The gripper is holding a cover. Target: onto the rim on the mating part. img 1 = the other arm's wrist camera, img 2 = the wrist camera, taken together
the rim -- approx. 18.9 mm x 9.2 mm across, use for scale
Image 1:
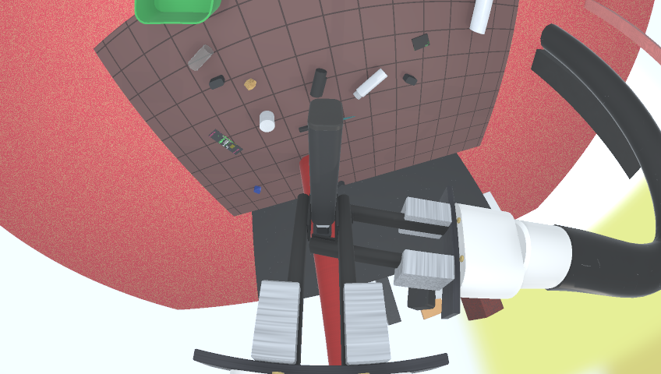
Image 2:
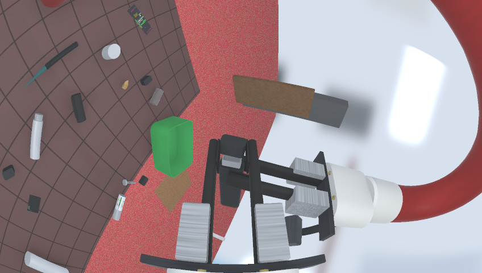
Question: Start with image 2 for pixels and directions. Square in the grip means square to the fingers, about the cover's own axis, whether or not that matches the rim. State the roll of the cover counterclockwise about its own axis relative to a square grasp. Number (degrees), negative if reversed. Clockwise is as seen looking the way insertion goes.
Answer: -13

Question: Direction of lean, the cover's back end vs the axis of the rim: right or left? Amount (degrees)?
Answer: right, 3°

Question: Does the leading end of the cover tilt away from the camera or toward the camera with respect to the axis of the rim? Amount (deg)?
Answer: toward, 5°
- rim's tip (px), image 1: (323, 216)
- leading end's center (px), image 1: (322, 223)
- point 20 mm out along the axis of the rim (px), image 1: (322, 230)
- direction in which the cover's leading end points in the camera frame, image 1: [0.13, -0.69, -0.72]
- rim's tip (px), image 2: (231, 158)
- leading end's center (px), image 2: (232, 151)
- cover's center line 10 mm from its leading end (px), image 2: (233, 143)
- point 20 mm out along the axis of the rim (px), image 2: (232, 143)
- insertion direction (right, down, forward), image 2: [-0.07, 0.76, 0.64]
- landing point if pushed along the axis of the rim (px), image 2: (231, 158)
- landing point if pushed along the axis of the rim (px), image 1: (323, 216)
